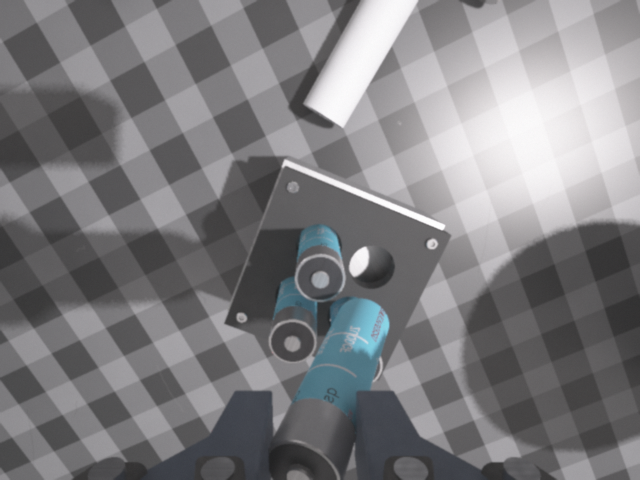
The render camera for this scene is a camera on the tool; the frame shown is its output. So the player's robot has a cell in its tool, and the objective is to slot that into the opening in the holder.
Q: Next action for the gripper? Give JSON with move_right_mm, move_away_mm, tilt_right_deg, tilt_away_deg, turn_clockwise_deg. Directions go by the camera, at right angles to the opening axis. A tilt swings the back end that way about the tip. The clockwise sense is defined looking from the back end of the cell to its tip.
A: {"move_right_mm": 8.2, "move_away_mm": 0.4, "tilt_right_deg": 20, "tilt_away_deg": -1, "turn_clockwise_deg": 0}
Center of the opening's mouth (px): (372, 267)
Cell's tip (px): (363, 320)
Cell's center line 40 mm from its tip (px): (319, 429)
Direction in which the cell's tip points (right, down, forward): [0.32, -0.37, 0.87]
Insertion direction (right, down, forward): [0.00, -0.25, 0.97]
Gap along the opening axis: 40.8 mm
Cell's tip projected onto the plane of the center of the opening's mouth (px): (350, 273)
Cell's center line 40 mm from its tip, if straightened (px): (387, 413)
